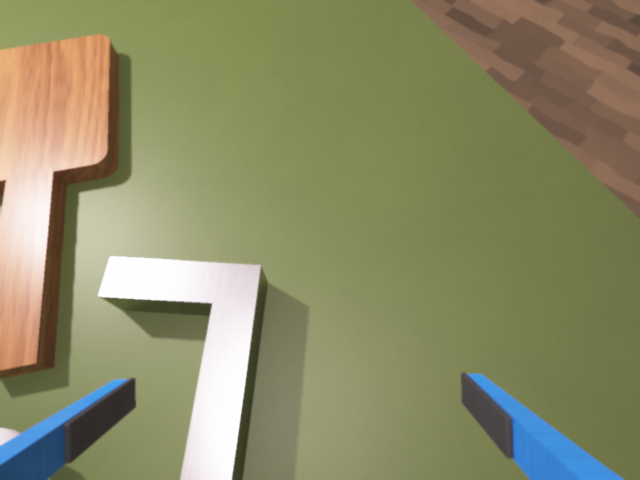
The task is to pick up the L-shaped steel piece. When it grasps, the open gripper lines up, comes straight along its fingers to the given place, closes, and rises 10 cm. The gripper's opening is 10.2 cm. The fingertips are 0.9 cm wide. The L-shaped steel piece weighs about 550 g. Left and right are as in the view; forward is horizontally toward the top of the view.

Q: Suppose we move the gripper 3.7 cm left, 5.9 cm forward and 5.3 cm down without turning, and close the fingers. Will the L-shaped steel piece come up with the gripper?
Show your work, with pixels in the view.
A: Open fingertips: (128, 276) and (337, 272)
Their height above the table: 1.8 cm
Way in: a finger hits the L-shaped steel piece at (117, 287).
Answer: No

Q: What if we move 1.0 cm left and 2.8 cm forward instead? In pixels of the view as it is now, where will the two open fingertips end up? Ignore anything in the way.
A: (121, 305) and (418, 300)
